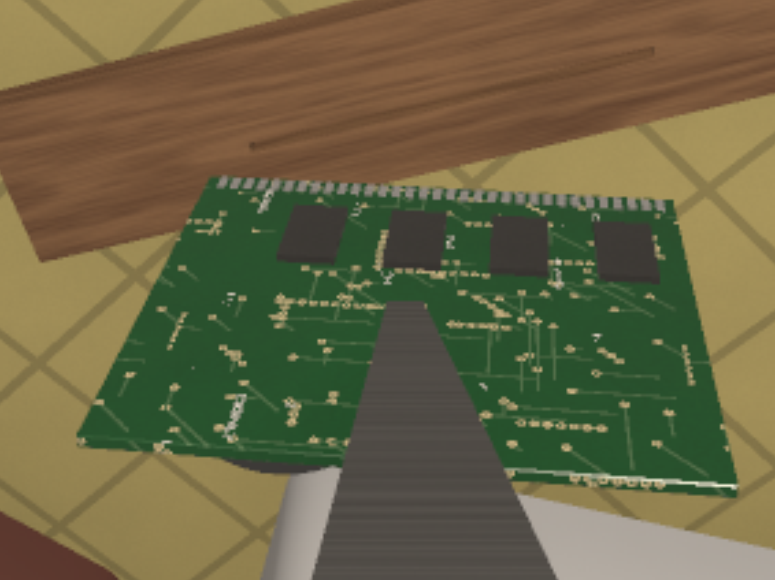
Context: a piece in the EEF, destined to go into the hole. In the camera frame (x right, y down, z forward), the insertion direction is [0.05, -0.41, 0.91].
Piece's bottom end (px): (437,191)
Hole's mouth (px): (446,101)
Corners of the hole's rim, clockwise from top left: (253,142), (646,47), (648,58), (257,151)
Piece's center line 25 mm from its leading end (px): (424,276)
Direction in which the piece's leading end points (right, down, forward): [0.12, -0.35, 0.93]
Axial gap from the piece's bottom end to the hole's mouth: 25.5 mm
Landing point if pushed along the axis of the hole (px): (435,115)
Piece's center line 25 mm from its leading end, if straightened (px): (438,287)

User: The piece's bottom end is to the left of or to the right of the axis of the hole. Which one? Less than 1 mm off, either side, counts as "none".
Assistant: Left

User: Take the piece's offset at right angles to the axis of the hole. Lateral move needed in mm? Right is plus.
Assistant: 1.9 mm

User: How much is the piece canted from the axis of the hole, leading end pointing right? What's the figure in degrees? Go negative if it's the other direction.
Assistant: 4

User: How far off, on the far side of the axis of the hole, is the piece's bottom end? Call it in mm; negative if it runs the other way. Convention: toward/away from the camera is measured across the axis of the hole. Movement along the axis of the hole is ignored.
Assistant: 2.6

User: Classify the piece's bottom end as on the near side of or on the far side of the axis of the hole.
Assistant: Far side

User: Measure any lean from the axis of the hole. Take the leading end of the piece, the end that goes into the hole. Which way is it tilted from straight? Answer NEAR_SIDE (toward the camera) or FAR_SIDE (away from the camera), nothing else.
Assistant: FAR_SIDE

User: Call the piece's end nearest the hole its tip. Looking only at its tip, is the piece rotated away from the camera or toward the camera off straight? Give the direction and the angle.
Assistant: Away from the camera, 4°

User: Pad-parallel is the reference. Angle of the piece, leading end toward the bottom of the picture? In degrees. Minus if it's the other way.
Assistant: -1

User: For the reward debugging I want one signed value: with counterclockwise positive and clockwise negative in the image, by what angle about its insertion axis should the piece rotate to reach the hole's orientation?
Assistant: 16°
